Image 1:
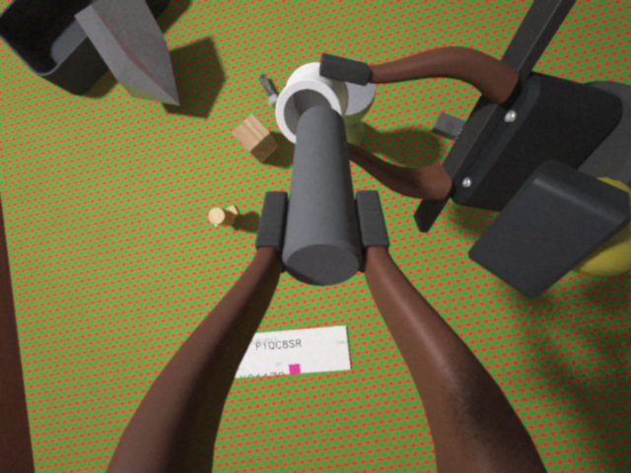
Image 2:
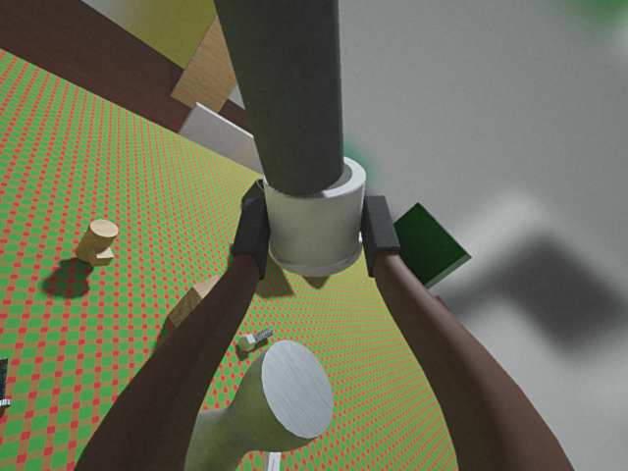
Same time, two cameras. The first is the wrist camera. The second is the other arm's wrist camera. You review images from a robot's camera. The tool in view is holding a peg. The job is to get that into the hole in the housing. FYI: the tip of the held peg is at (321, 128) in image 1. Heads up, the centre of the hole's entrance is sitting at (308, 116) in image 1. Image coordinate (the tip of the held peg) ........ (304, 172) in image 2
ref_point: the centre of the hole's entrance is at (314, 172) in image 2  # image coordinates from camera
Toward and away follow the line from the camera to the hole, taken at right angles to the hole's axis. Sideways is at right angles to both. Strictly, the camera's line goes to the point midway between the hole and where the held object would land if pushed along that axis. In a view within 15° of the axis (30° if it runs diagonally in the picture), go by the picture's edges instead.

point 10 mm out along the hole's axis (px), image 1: (304, 124)
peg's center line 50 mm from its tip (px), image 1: (321, 208)
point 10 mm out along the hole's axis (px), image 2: (313, 137)
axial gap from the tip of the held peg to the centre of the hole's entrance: 3.2 mm
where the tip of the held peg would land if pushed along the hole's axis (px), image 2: (305, 183)
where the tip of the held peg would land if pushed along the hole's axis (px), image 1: (322, 125)
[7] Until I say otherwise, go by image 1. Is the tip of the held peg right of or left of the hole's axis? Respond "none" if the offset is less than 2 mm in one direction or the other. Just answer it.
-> right
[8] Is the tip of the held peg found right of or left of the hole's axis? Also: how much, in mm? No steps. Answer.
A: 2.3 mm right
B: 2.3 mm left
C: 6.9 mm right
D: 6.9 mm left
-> C
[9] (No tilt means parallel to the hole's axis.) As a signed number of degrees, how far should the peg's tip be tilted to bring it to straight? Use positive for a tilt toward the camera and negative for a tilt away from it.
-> -3°
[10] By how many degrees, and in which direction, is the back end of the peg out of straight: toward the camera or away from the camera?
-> 3°, away from the camera
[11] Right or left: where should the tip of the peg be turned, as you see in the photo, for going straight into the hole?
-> right
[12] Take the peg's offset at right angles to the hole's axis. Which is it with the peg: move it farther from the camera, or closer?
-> Move it closer to the camera, 1.0 mm.
